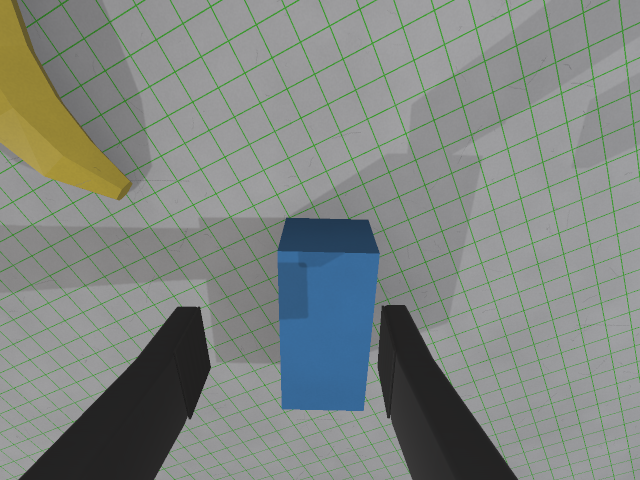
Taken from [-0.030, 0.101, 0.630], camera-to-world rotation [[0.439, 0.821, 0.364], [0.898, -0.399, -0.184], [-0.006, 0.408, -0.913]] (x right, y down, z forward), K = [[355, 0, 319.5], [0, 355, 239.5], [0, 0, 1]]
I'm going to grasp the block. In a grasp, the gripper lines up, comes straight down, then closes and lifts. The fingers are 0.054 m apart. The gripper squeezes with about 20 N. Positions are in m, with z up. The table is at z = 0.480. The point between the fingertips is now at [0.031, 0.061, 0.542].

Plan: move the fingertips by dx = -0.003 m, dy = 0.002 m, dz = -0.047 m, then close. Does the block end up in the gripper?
No

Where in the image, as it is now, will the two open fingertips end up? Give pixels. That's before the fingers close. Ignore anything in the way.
[237, 258] and [363, 257]
